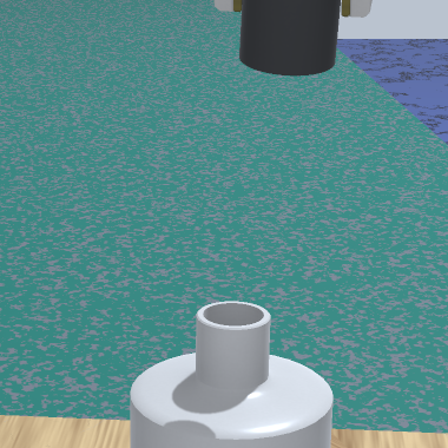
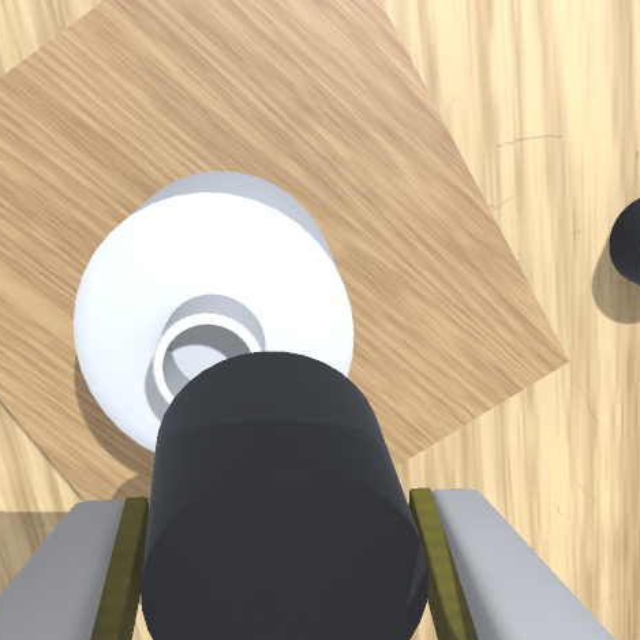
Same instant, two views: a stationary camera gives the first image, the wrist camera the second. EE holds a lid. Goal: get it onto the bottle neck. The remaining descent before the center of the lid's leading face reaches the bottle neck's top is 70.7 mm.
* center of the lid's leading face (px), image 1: [287, 60]
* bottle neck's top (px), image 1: [233, 314]
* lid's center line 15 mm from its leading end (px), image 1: [291, 5]
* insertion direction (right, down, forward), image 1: [-0.02, 0.94, 0.35]
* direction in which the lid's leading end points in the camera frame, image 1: [-0.04, 0.88, 0.47]
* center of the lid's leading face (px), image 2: [270, 457]
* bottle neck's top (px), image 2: [209, 370]
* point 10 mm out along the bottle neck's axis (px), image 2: [206, 385]
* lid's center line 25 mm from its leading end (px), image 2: [286, 583]
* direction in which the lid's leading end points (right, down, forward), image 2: [-0.13, -0.52, 0.84]
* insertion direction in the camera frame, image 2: [-0.08, -0.42, 0.90]
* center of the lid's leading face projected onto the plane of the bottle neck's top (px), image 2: [269, 320]
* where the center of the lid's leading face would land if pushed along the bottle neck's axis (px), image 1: [278, 306]
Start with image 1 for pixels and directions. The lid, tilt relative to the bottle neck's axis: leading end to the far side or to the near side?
far side
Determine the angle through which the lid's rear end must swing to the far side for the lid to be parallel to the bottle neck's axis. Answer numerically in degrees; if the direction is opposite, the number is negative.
7
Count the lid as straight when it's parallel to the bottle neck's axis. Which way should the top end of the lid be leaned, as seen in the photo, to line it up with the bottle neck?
Left
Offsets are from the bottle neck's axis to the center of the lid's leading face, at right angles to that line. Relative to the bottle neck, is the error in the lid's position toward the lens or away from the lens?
Away from the lens
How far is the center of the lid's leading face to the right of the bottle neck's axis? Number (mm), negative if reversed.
12.6
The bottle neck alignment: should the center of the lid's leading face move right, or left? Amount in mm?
left, 12.6 mm
